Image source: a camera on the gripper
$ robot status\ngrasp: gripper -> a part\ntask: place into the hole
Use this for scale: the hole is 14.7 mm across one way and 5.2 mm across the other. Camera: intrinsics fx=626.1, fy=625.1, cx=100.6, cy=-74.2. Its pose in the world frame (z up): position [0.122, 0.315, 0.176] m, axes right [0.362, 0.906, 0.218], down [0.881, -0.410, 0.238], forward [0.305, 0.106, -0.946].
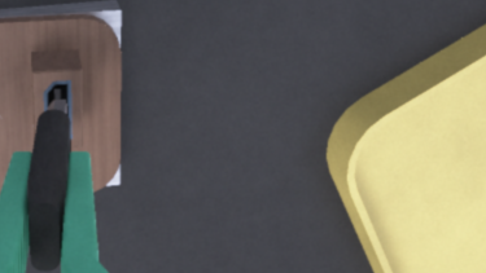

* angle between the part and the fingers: 0°
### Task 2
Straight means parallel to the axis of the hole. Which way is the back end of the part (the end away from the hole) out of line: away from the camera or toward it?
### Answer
Away from the camera
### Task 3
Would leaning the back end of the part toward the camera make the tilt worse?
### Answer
No
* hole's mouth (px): [57, 110]
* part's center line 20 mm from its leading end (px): [51, 180]
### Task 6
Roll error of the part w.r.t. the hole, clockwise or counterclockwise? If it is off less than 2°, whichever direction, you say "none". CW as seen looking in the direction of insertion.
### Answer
none
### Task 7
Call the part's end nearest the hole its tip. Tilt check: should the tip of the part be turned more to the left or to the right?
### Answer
left
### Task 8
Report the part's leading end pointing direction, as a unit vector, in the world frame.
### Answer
[0.04, 0.22, -0.98]
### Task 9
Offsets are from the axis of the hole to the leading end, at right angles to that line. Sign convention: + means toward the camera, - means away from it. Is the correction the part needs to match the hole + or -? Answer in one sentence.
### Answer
The correction is -.
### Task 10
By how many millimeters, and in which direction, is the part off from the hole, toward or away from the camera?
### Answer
0.7 mm toward the camera
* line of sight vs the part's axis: 34°
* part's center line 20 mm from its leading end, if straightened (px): [62, 177]
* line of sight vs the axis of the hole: 31°
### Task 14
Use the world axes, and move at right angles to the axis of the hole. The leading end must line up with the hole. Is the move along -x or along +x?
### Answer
+x
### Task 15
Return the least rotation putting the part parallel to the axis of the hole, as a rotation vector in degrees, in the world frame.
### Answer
[-7, 0, 0]
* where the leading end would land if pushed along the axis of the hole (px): [55, 108]
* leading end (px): [57, 124]
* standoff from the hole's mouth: 7.3 mm
